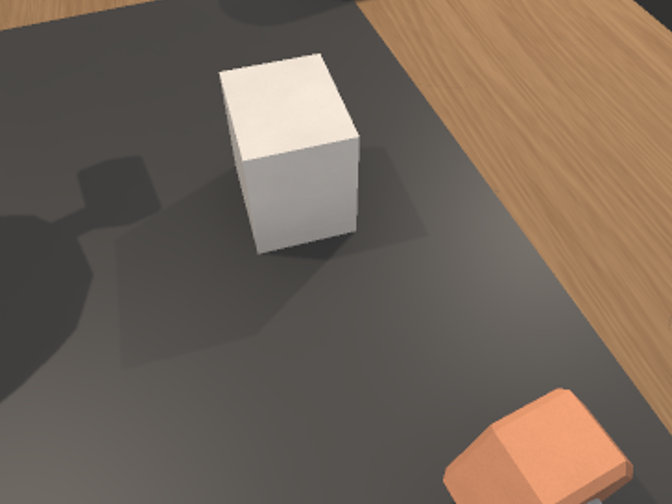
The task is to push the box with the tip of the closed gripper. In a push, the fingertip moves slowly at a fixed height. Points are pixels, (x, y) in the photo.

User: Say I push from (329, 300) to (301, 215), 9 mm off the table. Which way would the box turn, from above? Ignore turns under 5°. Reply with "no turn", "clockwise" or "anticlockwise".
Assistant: no turn
